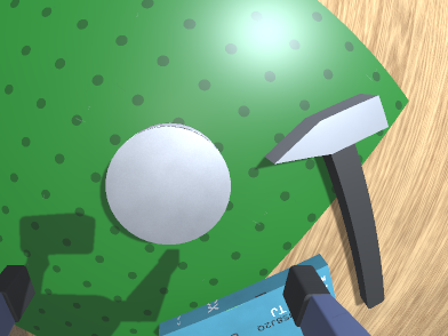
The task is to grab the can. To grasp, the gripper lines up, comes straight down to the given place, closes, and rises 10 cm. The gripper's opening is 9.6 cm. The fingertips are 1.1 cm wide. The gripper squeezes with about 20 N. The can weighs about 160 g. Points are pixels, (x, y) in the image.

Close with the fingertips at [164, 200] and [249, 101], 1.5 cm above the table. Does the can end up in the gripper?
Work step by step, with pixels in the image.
Way in: a finger hits the can at [162, 223].
Answer: No
